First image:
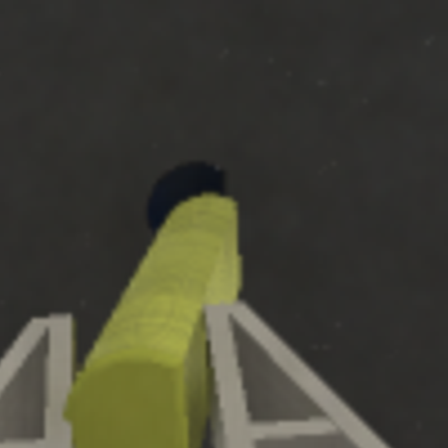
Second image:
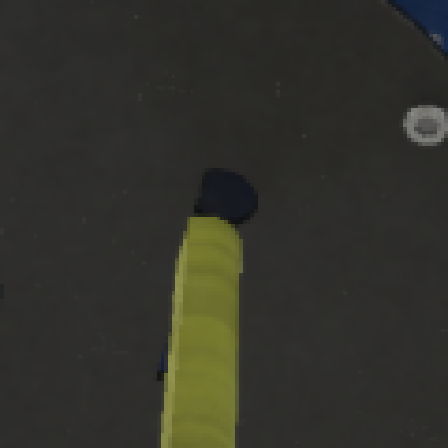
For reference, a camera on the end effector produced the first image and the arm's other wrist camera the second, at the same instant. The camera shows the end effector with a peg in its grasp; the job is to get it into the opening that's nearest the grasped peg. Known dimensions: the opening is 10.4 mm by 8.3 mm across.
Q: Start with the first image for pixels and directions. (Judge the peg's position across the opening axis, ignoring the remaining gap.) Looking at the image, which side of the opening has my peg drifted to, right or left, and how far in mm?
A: Right, 0.7 mm
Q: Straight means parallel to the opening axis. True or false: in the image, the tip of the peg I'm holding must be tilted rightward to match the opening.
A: False
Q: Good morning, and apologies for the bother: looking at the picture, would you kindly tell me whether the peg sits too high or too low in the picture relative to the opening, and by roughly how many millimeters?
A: Too low, by 1.3 mm
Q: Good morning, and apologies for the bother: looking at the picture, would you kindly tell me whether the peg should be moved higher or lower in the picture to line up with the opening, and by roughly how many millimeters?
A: Higher, by 1.3 mm
